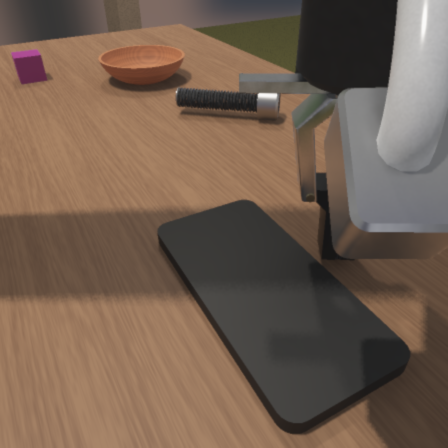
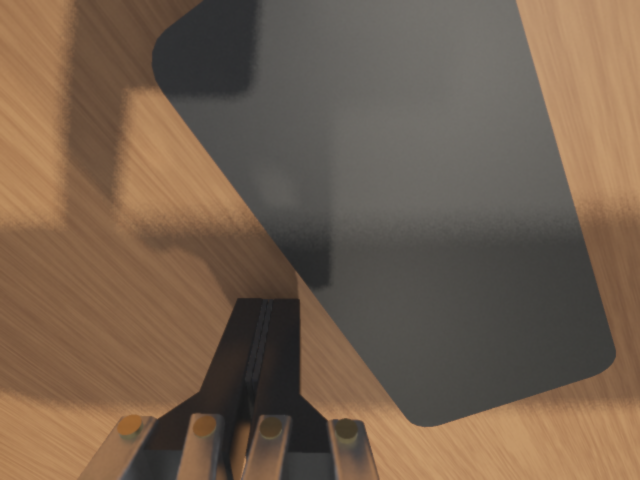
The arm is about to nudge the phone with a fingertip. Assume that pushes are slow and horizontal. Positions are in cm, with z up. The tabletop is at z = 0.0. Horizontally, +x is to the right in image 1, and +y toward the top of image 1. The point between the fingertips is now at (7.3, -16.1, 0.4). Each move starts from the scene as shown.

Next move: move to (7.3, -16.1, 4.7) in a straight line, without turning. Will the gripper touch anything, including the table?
No

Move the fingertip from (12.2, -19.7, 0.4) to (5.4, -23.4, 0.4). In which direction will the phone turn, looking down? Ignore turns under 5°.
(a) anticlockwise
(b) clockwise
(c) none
b

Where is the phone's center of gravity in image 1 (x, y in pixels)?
(262, 285)

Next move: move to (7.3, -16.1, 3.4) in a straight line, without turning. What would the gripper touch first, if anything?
Nothing

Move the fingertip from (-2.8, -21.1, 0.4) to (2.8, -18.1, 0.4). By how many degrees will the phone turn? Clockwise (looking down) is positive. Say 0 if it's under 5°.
26

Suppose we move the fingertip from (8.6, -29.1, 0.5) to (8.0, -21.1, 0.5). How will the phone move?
It slides, and turns counterclockwise by about 20° (seen from above).

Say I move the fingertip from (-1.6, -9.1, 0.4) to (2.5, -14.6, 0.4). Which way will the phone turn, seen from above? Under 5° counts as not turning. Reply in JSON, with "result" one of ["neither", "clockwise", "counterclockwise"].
{"result": "clockwise"}

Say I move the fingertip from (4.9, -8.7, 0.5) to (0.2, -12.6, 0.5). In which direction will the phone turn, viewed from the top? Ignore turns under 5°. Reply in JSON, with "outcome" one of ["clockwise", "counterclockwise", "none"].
{"outcome": "counterclockwise"}

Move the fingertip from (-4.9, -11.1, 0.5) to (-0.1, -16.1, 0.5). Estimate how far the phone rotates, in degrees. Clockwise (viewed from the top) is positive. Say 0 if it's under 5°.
0

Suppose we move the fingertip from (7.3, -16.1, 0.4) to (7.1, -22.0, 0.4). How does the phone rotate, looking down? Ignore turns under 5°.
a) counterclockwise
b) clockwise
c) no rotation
b
